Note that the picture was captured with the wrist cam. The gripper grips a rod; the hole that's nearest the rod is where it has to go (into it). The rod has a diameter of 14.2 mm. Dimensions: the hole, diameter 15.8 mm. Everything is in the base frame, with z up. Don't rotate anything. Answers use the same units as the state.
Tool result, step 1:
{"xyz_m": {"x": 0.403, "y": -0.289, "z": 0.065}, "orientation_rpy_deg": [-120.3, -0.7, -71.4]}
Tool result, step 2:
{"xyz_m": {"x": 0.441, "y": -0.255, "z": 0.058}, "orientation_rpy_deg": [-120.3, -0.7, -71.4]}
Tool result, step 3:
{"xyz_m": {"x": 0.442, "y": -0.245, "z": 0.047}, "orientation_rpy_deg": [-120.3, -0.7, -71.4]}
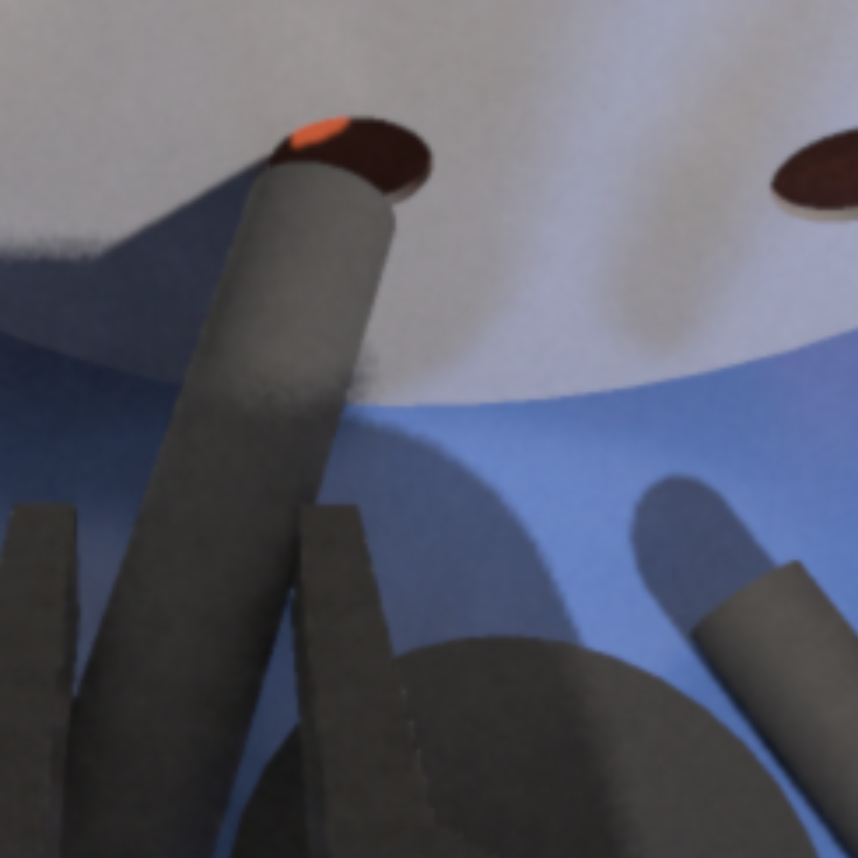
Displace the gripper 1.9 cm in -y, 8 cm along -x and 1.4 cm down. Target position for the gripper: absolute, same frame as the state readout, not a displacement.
{"x": 0.362, "y": -0.264, "z": 0.033}

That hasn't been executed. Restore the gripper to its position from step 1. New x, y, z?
{"x": 0.403, "y": -0.289, "z": 0.065}
